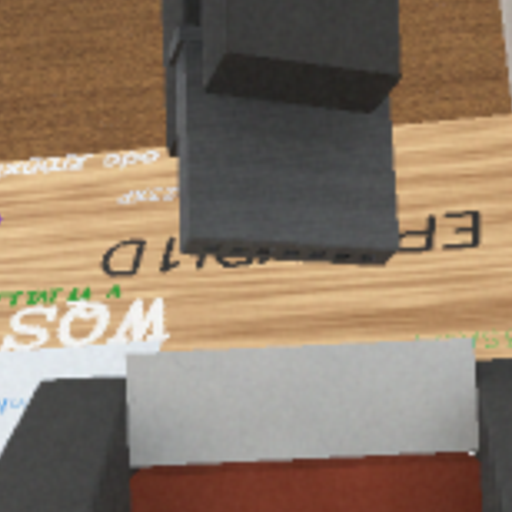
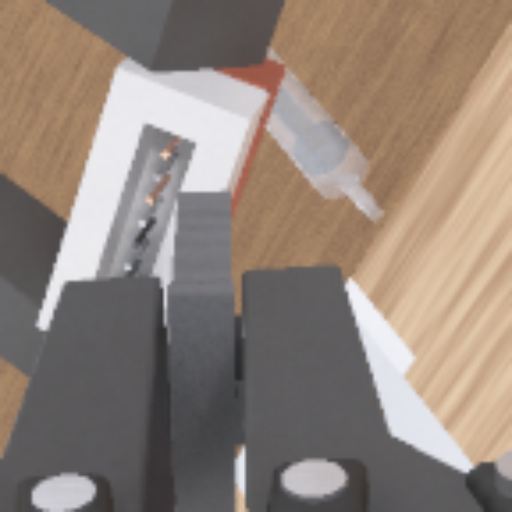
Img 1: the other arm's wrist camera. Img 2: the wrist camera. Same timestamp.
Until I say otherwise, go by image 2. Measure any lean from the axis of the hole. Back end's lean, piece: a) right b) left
a

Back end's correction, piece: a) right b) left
b

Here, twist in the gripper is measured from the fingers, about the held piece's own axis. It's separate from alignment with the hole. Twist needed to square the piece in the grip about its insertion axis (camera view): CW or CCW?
CCW

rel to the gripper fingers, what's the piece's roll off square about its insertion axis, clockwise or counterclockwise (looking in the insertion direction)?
clockwise

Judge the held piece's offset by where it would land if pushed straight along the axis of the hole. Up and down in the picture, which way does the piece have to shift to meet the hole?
Up

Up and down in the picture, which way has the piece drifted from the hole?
Down

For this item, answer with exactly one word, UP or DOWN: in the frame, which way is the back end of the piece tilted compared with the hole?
DOWN

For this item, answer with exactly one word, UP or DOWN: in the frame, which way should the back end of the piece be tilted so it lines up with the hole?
UP

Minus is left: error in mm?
10.7 mm

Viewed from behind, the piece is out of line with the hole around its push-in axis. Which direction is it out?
Counterclockwise
